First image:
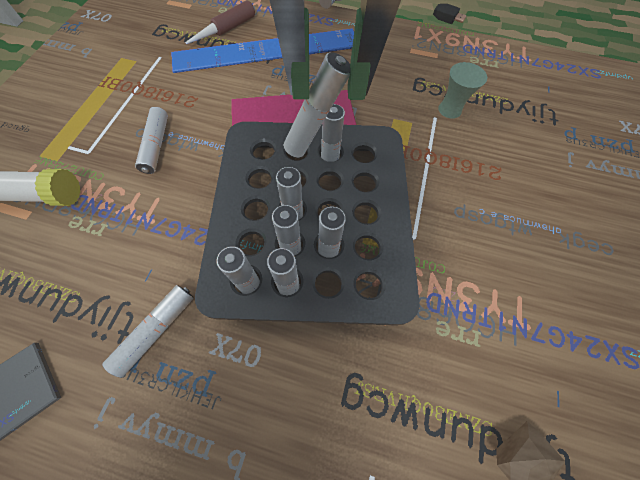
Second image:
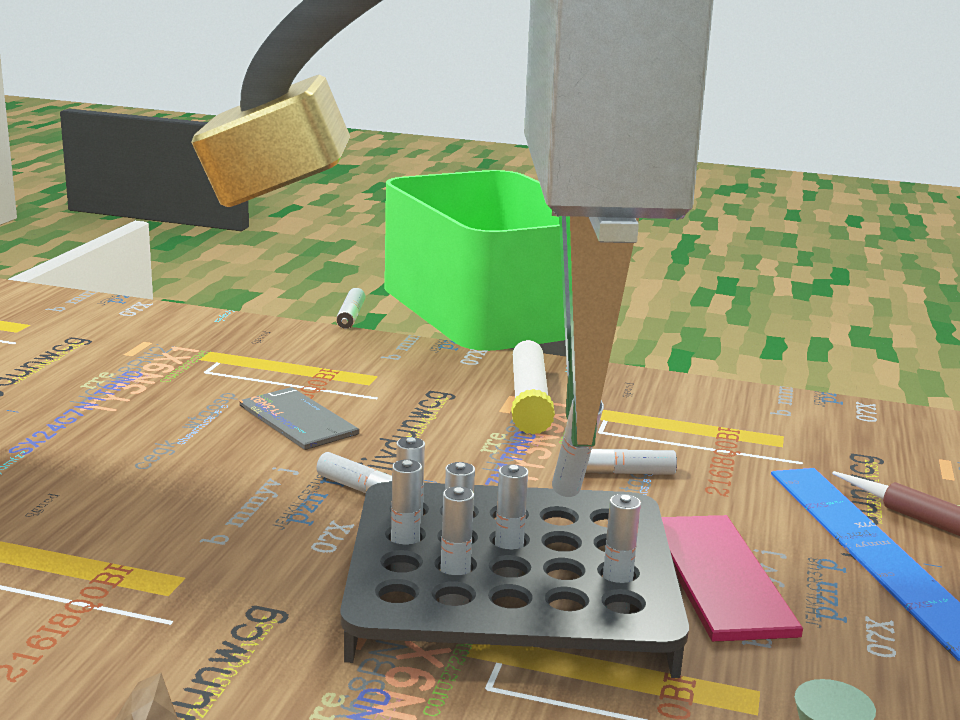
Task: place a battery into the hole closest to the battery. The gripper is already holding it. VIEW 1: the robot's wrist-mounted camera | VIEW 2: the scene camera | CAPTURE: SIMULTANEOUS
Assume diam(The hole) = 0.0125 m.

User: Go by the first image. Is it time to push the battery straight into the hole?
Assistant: Not yet. Tilt the battery's top 24° left, pivoting on its tip. Move the battery 1.0 mm left. Then slide it straight in.
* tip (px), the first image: [294, 148]
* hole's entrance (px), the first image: [294, 178]
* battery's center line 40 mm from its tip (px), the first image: [334, 72]
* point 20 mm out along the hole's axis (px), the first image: [292, 153]
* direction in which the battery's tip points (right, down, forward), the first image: [-0.42, 0.42, 0.80]
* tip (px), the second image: [566, 485]
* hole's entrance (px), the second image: [561, 541]
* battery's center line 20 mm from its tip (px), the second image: [575, 450]
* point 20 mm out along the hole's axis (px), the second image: [565, 492]
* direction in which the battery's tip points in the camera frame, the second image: [-0.11, 0.69, 0.71]
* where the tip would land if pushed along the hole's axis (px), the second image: [561, 542]
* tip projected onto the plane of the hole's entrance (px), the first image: [296, 178]
